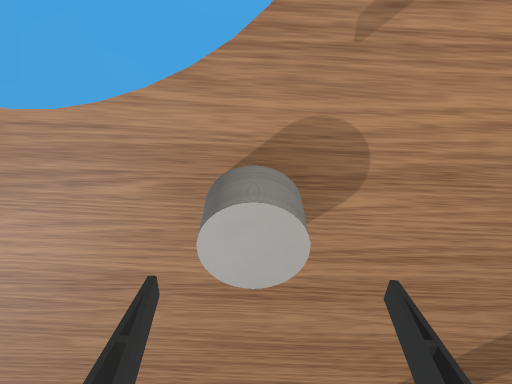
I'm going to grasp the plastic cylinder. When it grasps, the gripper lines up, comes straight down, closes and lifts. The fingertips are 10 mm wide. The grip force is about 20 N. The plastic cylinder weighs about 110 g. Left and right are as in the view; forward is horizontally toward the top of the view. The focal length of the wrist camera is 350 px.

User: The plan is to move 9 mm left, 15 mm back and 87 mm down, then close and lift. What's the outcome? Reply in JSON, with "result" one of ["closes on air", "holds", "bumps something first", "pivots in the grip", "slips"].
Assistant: {"result": "holds"}

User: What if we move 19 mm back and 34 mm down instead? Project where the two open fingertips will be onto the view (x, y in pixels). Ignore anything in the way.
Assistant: [179, 260] and [357, 264]

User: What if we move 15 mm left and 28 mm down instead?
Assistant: [138, 238] and [333, 242]
